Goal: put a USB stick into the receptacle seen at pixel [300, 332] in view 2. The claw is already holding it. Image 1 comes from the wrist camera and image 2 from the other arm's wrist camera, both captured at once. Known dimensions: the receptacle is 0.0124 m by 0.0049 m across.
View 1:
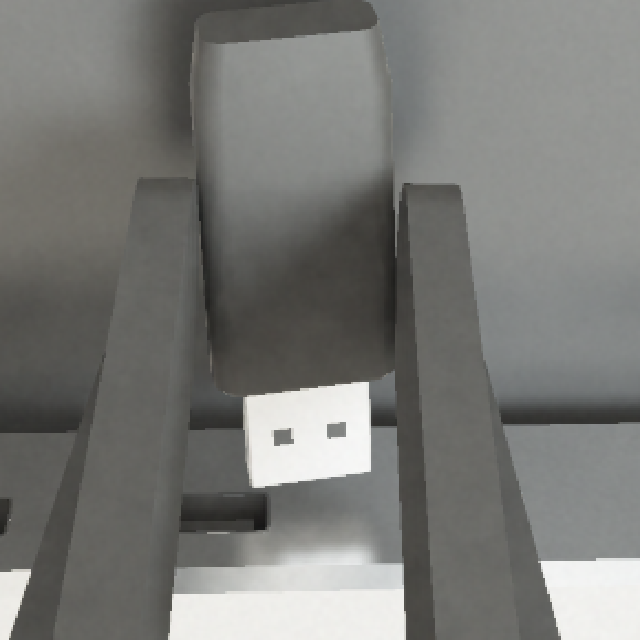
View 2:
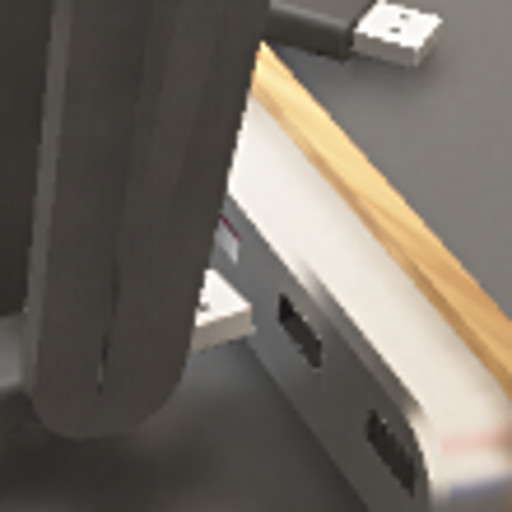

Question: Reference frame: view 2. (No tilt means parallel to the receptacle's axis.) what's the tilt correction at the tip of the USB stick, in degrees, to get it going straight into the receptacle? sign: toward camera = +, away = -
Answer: -2.3°

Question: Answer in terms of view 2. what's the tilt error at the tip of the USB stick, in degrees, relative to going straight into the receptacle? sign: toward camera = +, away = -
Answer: +2.3°

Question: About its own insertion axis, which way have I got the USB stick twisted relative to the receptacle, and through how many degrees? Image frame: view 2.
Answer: Counterclockwise, through 7.7 degrees.

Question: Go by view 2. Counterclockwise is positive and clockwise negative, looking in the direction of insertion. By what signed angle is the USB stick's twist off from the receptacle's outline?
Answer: +7.7°

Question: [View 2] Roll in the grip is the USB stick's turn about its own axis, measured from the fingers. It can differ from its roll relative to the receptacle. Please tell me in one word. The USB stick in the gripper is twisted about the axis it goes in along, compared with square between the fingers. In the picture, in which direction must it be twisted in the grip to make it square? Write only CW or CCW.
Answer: CW

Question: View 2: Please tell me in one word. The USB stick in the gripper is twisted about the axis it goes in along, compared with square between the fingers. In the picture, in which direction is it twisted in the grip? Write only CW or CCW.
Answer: CCW

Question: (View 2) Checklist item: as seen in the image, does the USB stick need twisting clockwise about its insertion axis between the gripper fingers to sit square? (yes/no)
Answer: Yes

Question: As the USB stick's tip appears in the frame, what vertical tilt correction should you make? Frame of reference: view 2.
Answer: Tip tilted down

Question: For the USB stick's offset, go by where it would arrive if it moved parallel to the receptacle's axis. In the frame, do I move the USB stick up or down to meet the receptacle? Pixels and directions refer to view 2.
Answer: down

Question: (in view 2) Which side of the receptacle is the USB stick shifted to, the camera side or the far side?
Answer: The far side, 8 mm.

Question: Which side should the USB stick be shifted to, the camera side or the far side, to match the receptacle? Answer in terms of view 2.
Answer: The camera side, 8 mm.
